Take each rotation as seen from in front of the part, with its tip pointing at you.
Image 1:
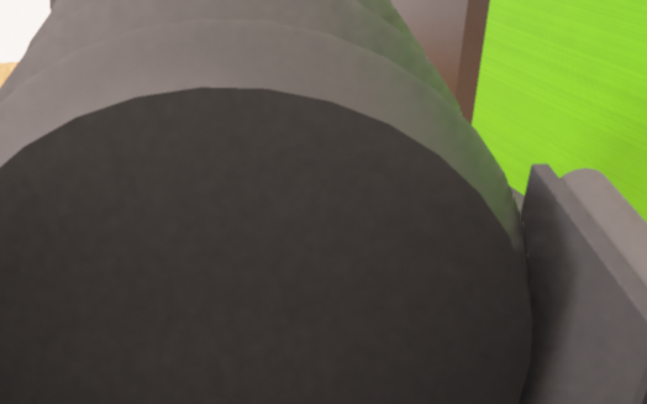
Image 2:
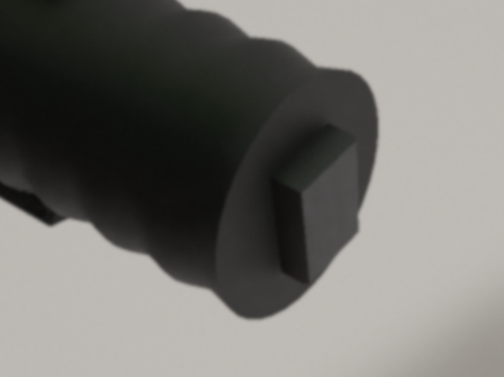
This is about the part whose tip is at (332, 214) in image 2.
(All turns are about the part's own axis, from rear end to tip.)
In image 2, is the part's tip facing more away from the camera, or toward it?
Toward
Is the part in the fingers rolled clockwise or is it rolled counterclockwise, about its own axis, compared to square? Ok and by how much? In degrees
Counterclockwise, 17°
